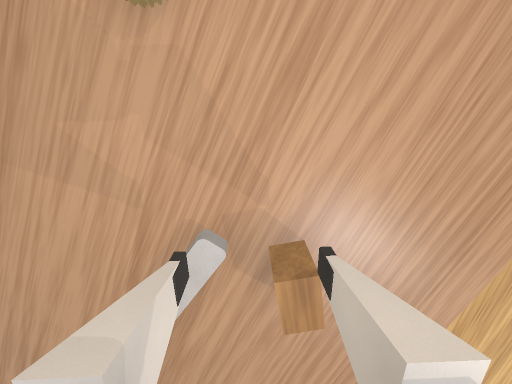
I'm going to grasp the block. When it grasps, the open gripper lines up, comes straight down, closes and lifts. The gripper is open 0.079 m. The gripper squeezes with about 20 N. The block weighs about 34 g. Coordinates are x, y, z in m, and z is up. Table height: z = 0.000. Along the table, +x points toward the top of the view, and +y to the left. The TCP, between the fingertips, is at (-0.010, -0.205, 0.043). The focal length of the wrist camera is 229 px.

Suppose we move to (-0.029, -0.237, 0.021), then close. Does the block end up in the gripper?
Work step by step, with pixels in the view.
Open fingertips: (242, 267) and (350, 263)
Their height above the table: 0.021 m
Way in: clear.
The fingers overlap it by 0.022 m from their tips.
Width at the pads: 0.030 m
Once gripped, the pads press on it head-on.
Weight: about 34 g
Center of mass: (294, 284), 0.018 m horizontally from the middle of where it's gripped
The pads can hold that.
Answer: Yes.
